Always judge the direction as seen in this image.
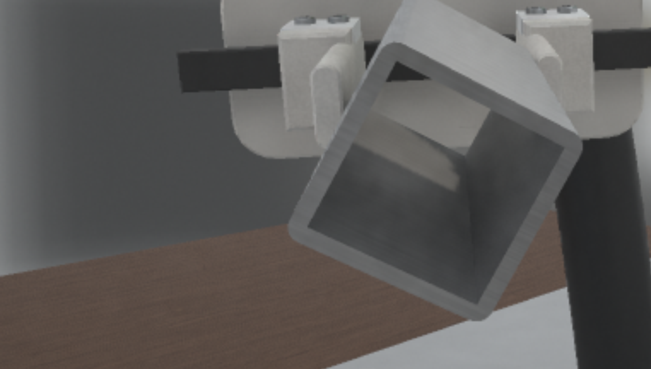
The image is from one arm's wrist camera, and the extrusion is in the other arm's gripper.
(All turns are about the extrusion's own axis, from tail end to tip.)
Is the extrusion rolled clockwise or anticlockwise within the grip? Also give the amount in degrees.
31° clockwise
